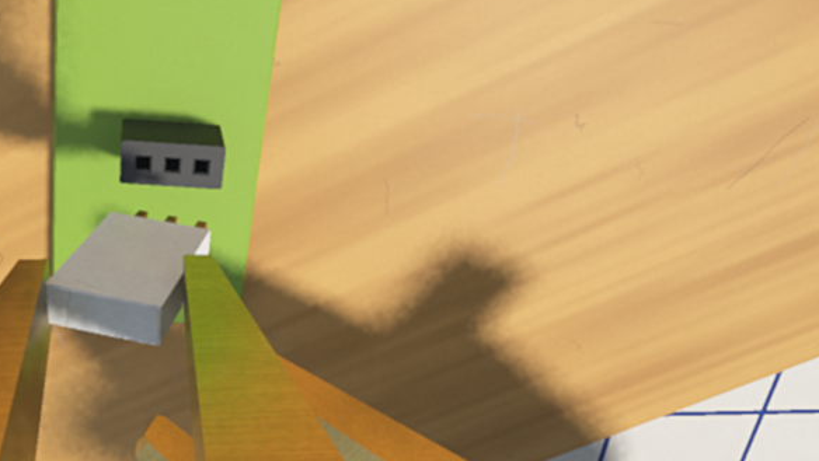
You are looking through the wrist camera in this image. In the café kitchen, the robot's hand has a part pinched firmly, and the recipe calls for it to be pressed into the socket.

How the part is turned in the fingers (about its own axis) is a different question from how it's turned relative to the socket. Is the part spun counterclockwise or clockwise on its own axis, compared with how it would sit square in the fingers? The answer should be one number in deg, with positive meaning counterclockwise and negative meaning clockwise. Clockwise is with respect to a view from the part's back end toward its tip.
-5
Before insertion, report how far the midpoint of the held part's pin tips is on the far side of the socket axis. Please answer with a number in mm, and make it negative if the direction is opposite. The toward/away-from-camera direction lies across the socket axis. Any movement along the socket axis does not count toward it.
5
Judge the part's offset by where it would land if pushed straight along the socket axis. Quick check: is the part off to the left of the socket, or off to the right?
It's off to the left.
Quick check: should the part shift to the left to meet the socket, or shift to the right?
It should shift to the right.
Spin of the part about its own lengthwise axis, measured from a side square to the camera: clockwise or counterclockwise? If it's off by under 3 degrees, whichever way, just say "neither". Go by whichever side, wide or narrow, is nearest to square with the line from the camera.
counterclockwise
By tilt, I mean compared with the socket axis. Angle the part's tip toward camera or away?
toward
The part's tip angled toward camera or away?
away
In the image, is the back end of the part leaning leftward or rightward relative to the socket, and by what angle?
Leftward, 18°
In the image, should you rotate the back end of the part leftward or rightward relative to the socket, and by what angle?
Rightward, 18°
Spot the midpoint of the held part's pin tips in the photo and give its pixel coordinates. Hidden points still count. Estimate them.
[172, 220]
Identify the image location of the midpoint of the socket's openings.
[172, 165]
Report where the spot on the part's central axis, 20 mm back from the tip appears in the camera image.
[133, 272]
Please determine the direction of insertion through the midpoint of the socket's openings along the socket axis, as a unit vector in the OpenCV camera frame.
[-0.05, -0.51, 0.86]
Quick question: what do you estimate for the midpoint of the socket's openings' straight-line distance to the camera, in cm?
15.9 cm
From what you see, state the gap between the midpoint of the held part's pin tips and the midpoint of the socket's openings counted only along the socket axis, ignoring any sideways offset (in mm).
12
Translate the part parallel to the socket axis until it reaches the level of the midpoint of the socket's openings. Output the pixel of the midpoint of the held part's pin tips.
[170, 190]
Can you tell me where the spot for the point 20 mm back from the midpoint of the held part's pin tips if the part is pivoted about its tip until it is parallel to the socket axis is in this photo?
[177, 278]
